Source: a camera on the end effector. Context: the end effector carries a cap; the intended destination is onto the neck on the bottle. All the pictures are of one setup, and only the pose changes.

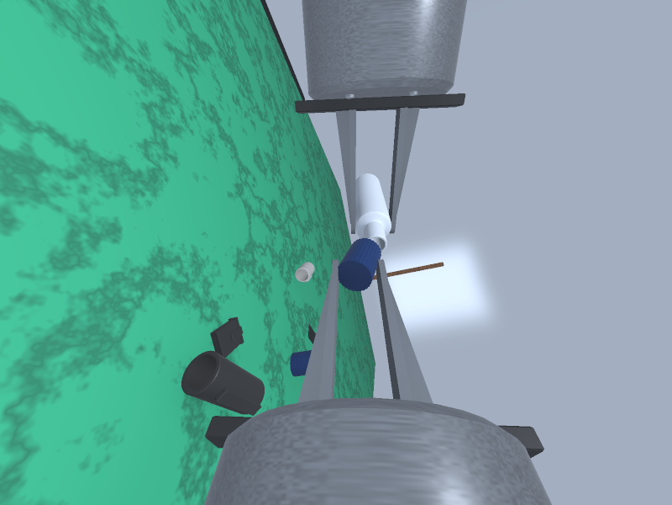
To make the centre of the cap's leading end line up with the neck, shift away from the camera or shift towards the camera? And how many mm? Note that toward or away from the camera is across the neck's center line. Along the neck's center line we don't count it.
1.0 mm towards
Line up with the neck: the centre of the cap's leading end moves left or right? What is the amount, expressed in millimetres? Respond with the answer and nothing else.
7.4 mm right
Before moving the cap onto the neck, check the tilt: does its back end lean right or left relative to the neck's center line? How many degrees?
15 degrees left
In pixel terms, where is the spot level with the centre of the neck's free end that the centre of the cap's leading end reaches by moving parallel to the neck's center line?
(365, 247)
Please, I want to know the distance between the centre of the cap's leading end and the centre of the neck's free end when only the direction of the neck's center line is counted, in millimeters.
5.0

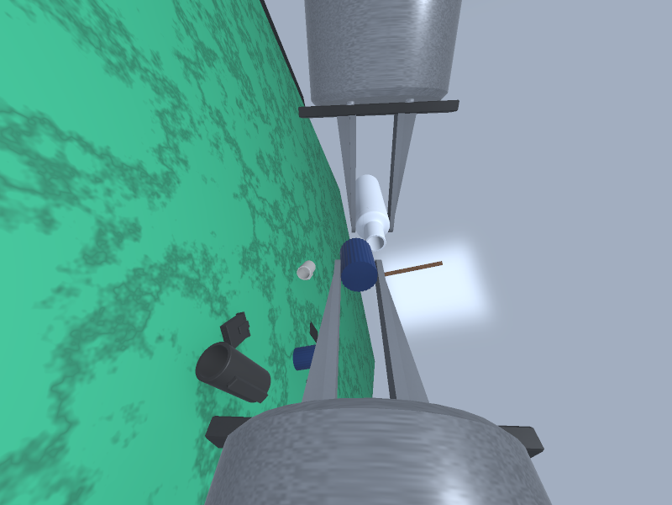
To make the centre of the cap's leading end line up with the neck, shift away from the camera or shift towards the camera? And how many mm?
3.4 mm away
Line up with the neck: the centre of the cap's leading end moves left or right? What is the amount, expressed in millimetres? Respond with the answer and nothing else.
13.8 mm right
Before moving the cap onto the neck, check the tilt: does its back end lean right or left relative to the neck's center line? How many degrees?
4 degrees right
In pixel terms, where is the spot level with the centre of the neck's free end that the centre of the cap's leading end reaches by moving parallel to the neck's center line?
(355, 241)
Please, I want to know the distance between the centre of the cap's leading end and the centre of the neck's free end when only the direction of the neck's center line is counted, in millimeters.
12.0

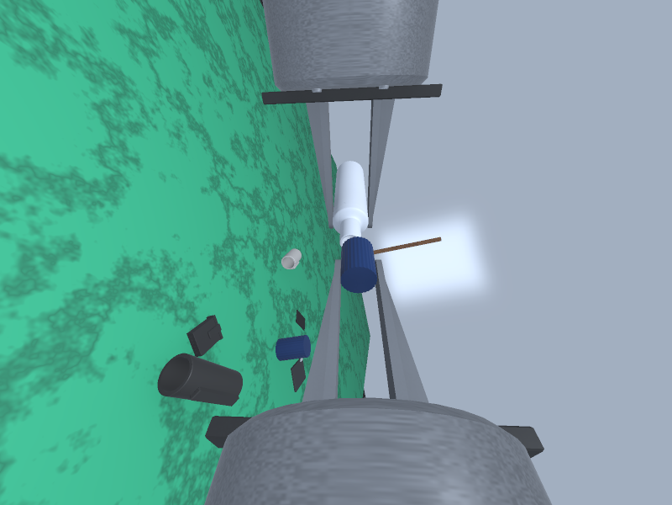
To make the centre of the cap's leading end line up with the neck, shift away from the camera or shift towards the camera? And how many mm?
1.1 mm towards
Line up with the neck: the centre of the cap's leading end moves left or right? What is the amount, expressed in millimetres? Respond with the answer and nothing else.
4.2 mm left
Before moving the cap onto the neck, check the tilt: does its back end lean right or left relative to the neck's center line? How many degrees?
0 degrees
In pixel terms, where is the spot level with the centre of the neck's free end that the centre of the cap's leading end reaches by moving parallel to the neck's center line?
(356, 244)
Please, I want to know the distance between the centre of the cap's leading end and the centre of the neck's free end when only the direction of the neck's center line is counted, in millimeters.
5.3

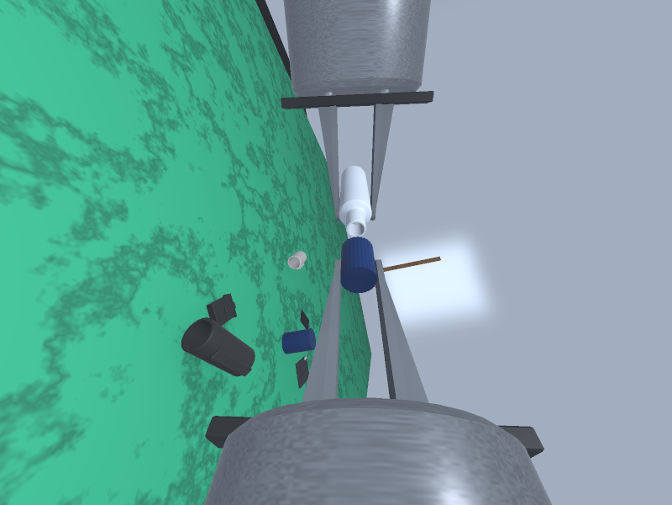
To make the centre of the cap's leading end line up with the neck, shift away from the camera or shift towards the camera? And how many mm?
0.0 mm
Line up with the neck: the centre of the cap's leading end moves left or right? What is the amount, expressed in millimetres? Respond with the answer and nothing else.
0.0 mm
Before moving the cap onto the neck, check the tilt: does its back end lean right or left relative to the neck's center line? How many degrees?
0 degrees
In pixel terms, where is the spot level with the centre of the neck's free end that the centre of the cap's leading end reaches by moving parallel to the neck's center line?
(356, 229)
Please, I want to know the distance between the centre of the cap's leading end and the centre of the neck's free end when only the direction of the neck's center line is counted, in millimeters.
24.3

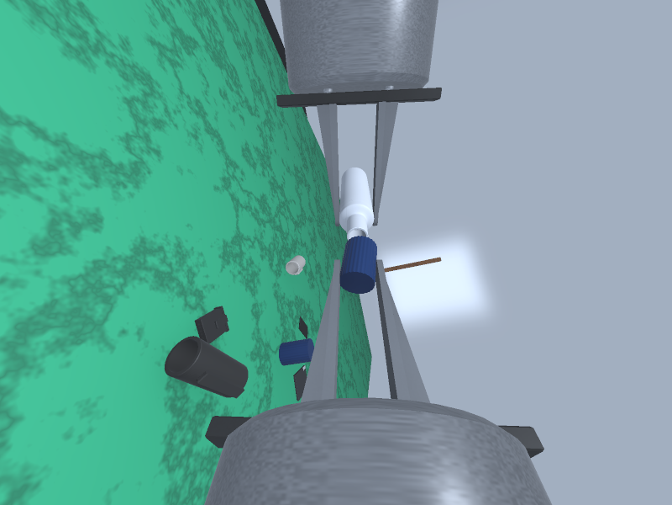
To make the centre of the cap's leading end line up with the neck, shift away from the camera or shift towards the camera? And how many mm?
0.7 mm towards
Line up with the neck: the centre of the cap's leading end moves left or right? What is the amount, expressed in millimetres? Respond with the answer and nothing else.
2.0 mm left
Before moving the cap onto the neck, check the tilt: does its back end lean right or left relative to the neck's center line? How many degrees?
8 degrees left
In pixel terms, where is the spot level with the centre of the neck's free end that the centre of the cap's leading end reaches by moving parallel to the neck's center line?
(360, 237)
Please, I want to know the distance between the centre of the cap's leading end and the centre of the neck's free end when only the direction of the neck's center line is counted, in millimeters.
12.0

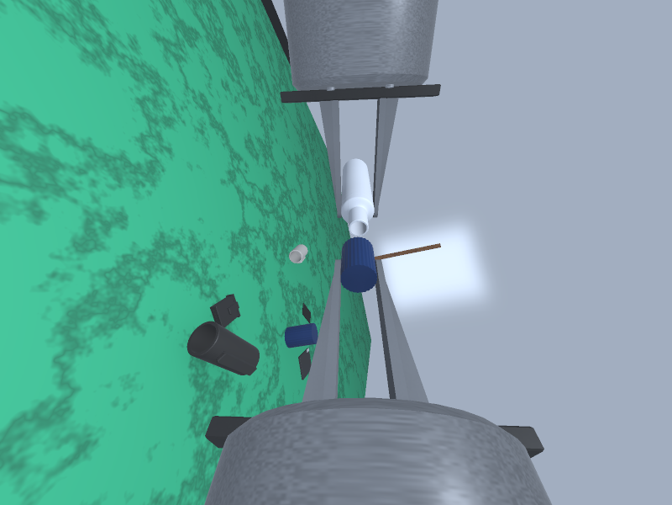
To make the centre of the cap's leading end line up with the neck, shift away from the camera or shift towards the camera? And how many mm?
0.7 mm towards
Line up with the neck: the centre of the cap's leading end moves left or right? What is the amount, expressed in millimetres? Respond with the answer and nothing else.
1.5 mm right
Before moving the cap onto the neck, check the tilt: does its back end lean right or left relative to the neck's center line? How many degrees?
0 degrees
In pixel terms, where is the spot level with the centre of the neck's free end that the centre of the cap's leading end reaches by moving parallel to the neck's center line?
(356, 229)
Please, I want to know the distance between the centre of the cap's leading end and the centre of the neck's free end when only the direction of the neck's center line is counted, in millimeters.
23.2

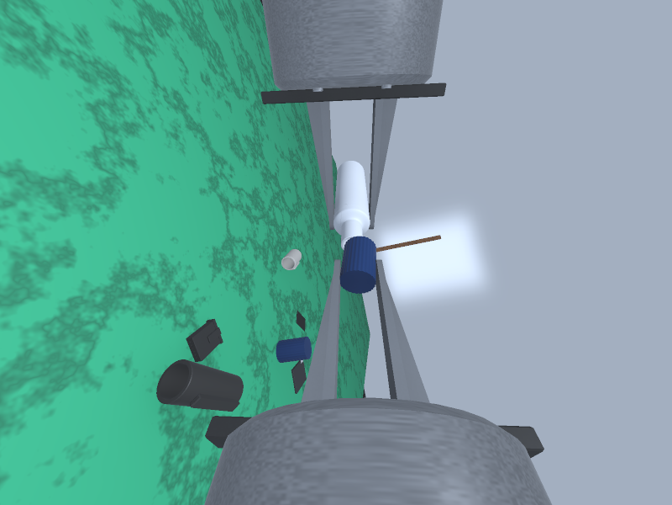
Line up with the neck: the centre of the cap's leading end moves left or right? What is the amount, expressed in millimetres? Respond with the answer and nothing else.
5.1 mm left
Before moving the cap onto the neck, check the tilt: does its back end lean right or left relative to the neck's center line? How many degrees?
5 degrees left
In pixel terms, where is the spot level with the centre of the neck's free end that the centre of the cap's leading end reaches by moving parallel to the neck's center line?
(359, 245)
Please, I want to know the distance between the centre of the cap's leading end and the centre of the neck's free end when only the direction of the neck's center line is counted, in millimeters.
2.7

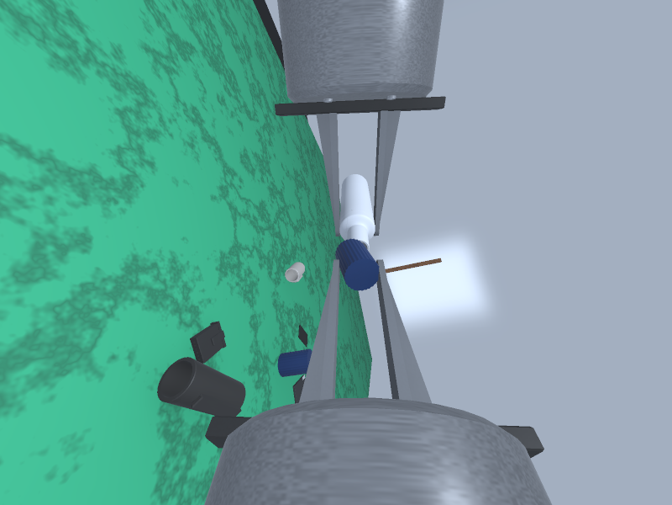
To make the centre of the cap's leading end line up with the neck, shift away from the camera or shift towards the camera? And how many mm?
1.0 mm towards
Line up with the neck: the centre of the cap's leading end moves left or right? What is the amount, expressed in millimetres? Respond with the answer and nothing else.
5.2 mm right
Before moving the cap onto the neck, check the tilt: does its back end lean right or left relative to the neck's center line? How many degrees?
13 degrees right
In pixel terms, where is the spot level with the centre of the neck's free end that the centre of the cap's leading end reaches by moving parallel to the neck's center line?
(350, 250)
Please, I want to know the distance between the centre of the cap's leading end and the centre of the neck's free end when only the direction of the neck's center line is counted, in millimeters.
3.2
